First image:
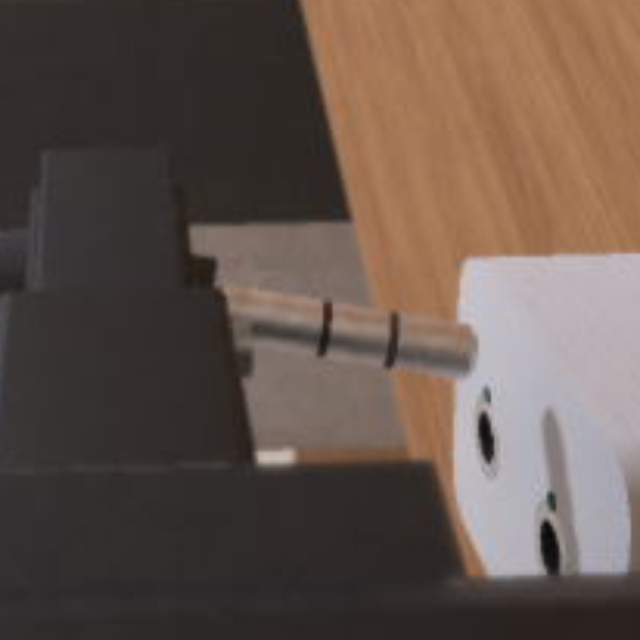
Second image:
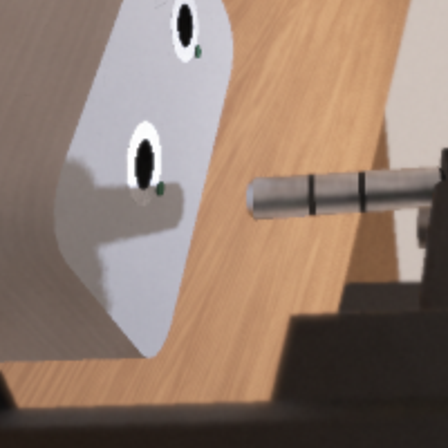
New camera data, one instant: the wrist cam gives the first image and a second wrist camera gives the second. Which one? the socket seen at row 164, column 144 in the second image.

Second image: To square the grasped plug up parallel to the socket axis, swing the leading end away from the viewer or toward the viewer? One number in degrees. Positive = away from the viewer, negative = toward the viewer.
11
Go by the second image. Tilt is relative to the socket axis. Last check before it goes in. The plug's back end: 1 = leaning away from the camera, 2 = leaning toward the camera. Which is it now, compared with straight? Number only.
1
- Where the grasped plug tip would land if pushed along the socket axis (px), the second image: (198, 200)
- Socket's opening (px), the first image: (550, 550)
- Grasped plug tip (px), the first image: (473, 353)
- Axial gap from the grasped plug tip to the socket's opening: 7 mm
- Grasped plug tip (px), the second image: (248, 199)
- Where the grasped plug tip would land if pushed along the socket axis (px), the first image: (539, 351)
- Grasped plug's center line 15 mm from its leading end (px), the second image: (348, 192)
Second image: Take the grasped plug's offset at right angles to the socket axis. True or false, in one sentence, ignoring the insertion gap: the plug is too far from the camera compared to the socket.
True, it is too far from the camera.
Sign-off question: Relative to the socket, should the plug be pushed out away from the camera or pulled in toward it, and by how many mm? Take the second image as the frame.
In toward the camera, 21 mm
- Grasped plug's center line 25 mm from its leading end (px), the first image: (253, 317)
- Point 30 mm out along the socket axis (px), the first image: (281, 557)
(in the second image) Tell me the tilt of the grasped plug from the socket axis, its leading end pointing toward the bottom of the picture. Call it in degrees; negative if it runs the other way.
2
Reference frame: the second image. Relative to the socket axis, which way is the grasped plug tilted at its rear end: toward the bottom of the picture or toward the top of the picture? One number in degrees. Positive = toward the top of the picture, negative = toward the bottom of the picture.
2
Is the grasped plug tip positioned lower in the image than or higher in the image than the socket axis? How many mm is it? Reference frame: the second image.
5 mm lower
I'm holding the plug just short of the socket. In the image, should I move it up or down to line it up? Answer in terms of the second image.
up
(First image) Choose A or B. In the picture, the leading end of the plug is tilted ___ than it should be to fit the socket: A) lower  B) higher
A
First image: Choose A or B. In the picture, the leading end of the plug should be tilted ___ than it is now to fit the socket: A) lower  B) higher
B
